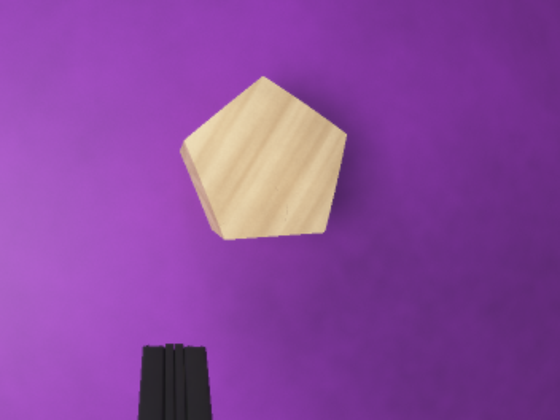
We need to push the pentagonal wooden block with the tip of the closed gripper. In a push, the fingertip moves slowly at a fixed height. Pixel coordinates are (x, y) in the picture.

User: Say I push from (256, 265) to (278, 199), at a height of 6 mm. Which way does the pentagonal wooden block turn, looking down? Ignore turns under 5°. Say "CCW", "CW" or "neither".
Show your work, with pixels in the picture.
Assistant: In the picture, it goes mostly up.
The center of mass is at (259, 166). Projected to the push's height, it's at (251, 168).
The push's line passes right of the center of mass.
Pushing up, right of the center of mass, turns it counterclockwise.
Answer: CCW
